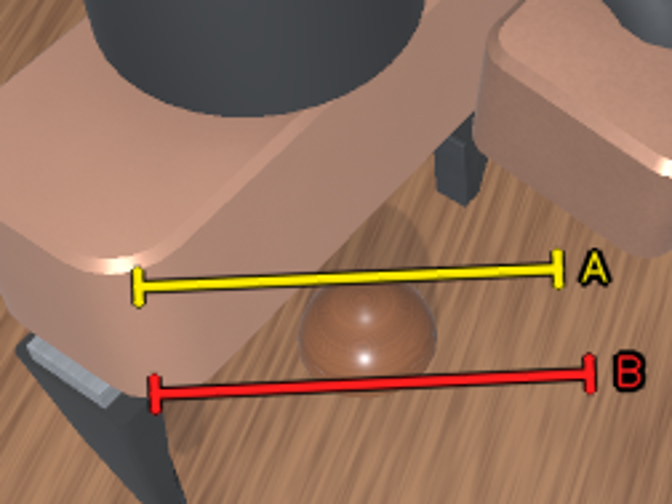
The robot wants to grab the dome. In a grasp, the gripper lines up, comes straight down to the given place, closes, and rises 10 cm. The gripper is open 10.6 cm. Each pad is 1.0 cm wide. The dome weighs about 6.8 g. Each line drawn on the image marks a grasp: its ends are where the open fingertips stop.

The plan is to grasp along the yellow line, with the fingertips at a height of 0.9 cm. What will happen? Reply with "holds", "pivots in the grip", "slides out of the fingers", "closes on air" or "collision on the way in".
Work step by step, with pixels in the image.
Open fingertips: (138, 287) and (557, 269)
Way in: clear.
The fingers overlap it by 0.6 cm from their tips.
They meet a corner or a slope.
That's too steep for friction to hold.
Answer: slides out of the fingers
